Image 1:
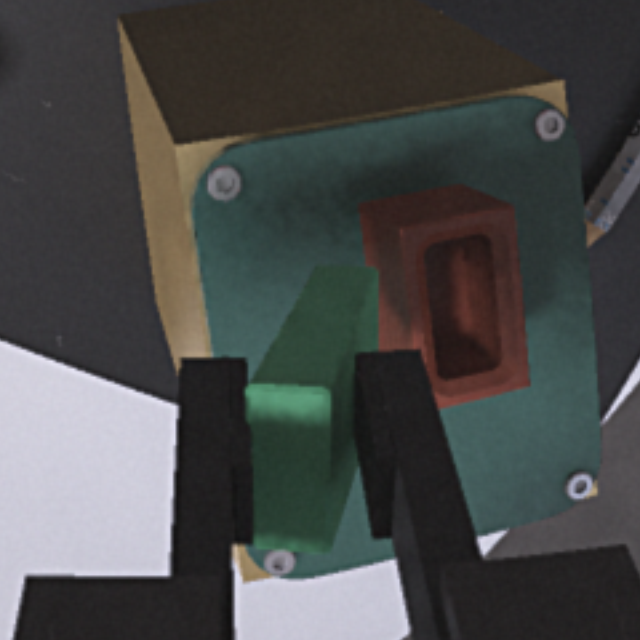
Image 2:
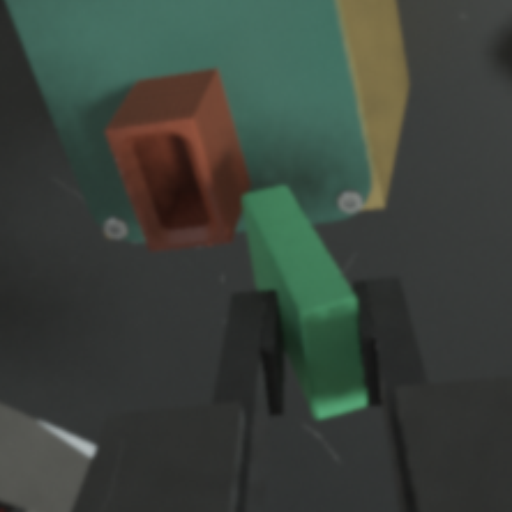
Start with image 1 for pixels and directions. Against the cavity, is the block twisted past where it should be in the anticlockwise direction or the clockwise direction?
clockwise
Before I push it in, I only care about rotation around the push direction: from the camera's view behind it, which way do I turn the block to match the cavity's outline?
Counterclockwise
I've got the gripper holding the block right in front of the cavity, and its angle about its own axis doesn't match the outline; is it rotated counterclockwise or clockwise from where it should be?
It's rotated 6° clockwise from where it should be.
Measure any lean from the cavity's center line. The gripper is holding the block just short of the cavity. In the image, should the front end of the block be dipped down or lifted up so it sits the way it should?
down
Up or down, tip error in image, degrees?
Up 6°
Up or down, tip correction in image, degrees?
Down 6°
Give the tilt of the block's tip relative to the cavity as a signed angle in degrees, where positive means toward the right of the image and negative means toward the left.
+23°
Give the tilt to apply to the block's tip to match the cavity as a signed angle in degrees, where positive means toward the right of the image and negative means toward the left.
-23°
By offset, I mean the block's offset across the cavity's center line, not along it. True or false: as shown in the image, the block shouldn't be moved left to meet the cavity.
True
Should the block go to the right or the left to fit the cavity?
It should go to the right.
